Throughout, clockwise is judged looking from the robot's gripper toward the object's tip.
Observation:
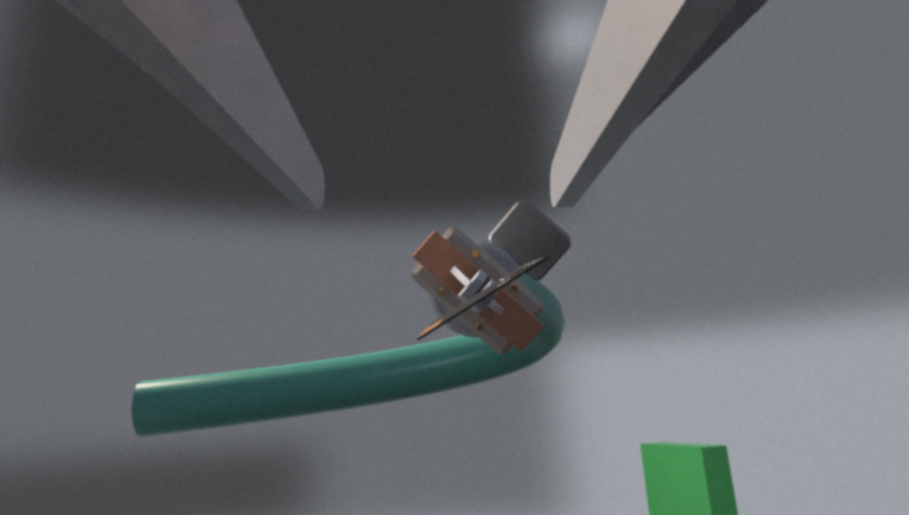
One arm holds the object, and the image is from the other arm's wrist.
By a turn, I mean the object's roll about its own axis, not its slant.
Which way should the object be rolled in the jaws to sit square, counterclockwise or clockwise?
clockwise

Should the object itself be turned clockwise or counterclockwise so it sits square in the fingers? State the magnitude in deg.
clockwise, 17°
